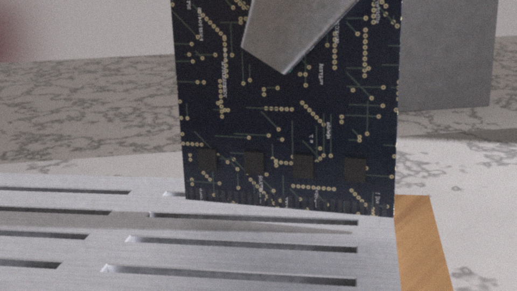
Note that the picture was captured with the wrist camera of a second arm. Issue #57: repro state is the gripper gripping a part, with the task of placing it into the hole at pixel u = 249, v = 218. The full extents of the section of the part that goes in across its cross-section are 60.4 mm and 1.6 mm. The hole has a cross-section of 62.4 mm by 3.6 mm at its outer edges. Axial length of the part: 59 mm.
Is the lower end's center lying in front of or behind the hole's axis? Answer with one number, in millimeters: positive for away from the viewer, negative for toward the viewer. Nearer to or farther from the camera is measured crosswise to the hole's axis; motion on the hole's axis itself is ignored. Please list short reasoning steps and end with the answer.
Lower end at x=284, y=207, hole at x=249, y=218
Gap along the axis ≈ 5.0 mm
Pushed straight in, it lands at x=285, y=223
Its miss has a component of 6.5 px toward the viewer
Scale that way ≈ 1.49 px/mm
Offset = 6.5 / 1.49 = 4.4 mm
Answer: -4.4
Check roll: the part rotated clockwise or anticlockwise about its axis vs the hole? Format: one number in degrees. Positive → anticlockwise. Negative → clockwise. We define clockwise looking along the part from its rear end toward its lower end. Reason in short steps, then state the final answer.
Across its lower end, its midline runs from x=189, y=199 to x=389, y=216
Matched to the hole, that would run from x=185, y=203 to x=390, y=211
So it's rolled about 7° clockwise
Answer: -7
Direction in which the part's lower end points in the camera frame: [0.03, 0.95, 0.30]
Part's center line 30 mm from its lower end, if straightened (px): x=282, y=104
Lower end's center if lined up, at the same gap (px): x=249, y=202
